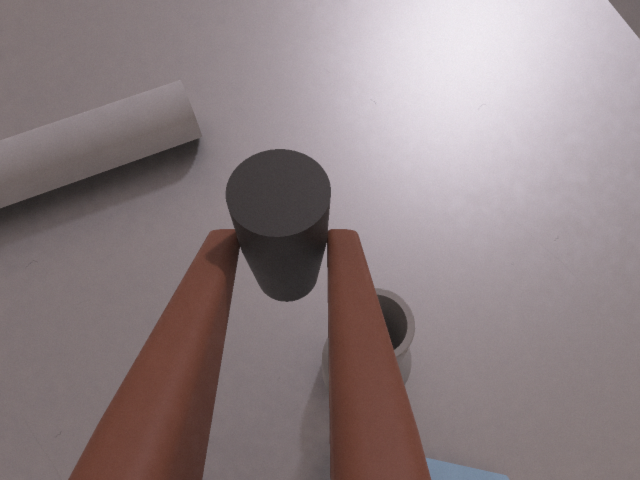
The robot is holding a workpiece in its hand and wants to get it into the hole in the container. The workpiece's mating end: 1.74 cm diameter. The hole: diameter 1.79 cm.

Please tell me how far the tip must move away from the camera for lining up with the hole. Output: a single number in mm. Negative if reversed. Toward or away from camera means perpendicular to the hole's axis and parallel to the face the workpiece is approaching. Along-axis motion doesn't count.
2.1
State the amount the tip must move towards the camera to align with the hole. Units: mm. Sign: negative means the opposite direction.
-2.1
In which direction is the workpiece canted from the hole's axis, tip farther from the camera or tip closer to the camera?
closer
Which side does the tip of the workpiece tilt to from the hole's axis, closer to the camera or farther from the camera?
closer
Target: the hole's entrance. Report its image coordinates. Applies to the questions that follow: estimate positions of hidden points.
[376, 324]
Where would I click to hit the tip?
[287, 273]
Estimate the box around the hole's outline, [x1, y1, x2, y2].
[345, 294, 407, 354]
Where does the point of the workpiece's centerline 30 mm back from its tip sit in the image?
[279, 199]
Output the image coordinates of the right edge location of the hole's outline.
[407, 325]
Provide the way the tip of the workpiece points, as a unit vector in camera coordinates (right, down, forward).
[0.00, 0.49, 0.87]
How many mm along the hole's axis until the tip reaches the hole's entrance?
42.0 mm
